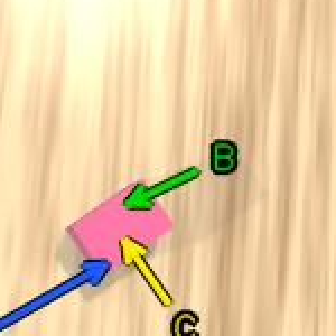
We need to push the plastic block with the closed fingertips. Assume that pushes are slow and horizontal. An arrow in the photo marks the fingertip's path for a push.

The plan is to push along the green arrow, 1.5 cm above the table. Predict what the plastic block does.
It slides, and turns counterclockwise by about 20° (seen from above).
